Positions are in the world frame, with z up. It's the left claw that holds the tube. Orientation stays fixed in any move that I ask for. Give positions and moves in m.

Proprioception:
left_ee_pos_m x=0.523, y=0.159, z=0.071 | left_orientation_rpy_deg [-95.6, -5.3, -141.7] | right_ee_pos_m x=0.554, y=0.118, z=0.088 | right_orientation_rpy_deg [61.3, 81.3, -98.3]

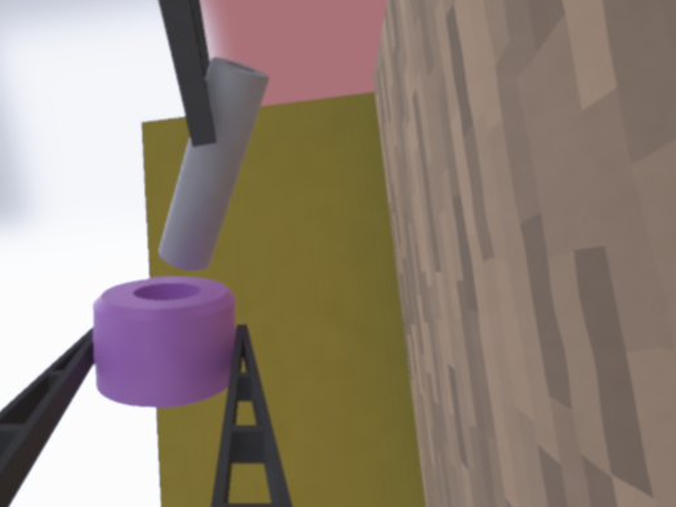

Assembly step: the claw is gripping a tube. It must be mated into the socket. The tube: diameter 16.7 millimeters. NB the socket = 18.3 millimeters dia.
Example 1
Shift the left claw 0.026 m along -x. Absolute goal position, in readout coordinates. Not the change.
x=0.497, y=0.159, z=0.071
